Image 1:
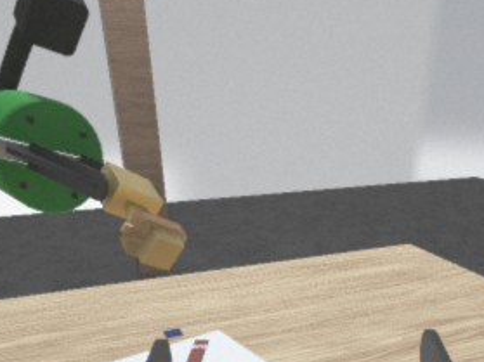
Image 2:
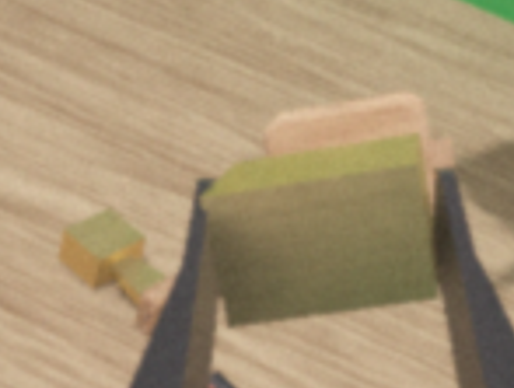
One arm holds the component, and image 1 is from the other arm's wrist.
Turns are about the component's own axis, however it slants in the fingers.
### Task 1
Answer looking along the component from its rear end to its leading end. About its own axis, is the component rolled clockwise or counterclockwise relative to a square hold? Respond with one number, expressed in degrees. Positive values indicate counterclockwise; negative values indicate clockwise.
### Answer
+8
